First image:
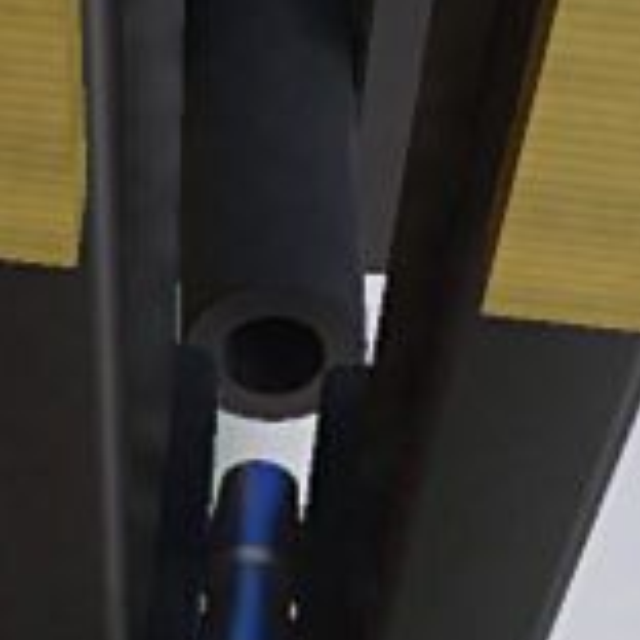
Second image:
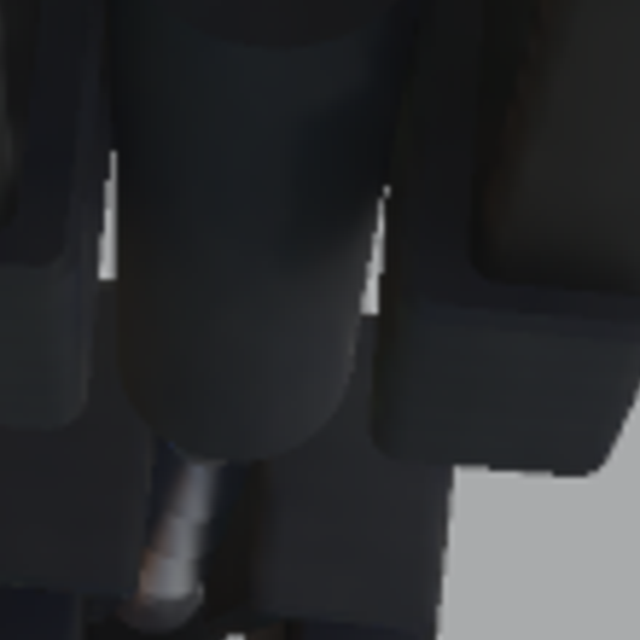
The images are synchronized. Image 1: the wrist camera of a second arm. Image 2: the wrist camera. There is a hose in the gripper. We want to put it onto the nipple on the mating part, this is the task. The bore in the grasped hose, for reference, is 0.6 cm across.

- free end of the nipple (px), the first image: (259, 488)
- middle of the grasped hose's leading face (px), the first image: (273, 356)
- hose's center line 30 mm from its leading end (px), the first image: (264, 19)
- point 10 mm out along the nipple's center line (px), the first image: (272, 358)
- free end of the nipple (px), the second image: (208, 425)
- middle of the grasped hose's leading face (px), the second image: (234, 353)
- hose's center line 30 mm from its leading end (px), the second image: (259, 59)
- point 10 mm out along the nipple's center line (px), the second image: (232, 354)
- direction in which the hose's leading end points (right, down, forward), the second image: [-0.08, 0.29, 0.95]
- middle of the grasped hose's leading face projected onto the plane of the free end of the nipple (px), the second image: (209, 425)
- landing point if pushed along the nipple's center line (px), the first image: (260, 488)
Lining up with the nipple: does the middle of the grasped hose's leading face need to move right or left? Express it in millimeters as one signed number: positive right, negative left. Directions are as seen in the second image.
0.0
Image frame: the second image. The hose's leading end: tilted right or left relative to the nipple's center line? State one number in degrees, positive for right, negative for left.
5
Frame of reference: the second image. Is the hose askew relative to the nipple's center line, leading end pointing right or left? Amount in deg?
right, 5°
